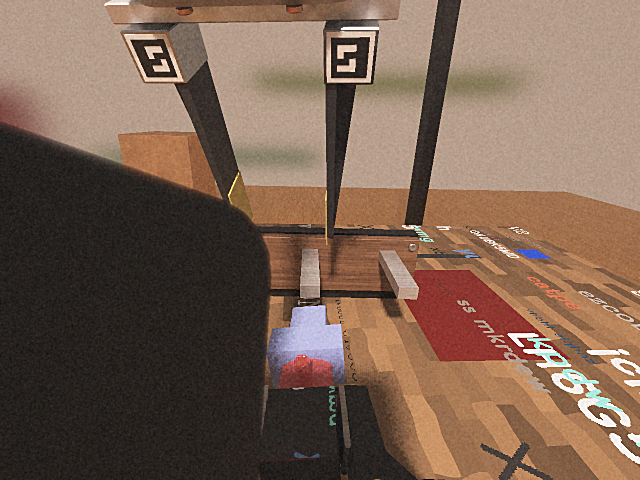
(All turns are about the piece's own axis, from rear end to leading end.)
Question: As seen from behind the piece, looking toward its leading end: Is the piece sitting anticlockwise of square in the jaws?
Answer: yes
